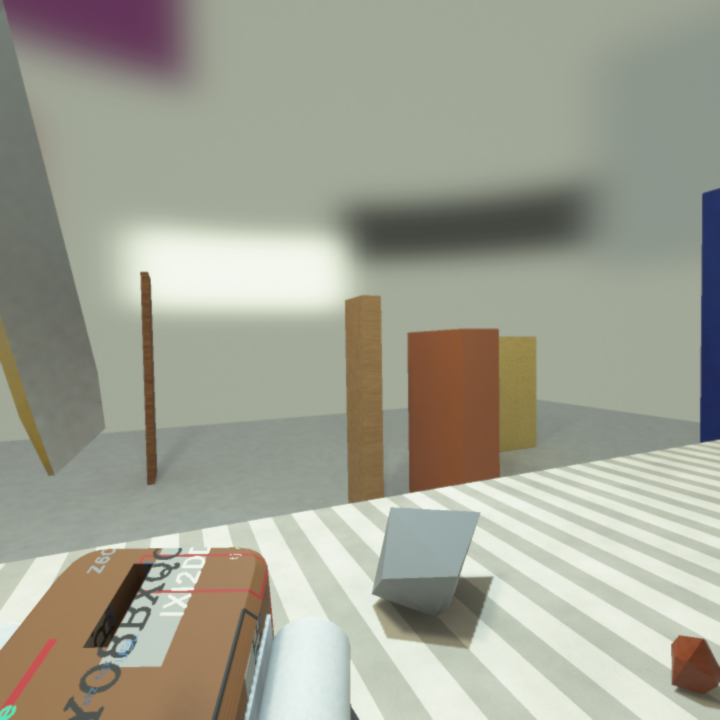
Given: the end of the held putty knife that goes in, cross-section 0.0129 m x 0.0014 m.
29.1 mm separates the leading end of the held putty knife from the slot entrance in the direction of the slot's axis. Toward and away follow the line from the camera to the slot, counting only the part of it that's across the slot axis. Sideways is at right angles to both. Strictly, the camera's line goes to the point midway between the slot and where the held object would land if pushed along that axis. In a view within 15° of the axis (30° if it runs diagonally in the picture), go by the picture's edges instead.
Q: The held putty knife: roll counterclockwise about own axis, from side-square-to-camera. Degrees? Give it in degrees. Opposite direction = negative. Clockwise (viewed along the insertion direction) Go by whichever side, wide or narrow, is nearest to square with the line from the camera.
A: -35

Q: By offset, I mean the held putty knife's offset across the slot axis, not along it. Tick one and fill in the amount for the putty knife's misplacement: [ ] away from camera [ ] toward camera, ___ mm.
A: Toward camera, 3.2 mm

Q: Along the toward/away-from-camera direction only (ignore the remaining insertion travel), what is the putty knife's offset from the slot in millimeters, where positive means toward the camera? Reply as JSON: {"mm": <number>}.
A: {"mm": 3.2}

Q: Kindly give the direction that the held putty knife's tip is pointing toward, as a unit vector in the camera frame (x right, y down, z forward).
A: [0.03, 0.94, 0.33]

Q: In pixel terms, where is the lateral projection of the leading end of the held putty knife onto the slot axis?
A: [80, 438]

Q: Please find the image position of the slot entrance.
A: [121, 601]

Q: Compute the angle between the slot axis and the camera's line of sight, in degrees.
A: 47 degrees

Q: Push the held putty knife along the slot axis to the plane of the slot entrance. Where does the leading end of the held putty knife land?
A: [122, 617]

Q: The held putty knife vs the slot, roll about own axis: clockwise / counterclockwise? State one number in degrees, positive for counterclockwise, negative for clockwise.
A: 1

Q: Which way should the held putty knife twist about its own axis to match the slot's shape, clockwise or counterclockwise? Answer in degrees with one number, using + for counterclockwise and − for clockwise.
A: -1

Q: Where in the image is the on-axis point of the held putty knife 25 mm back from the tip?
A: [21, 247]

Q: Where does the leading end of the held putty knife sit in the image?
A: [79, 449]
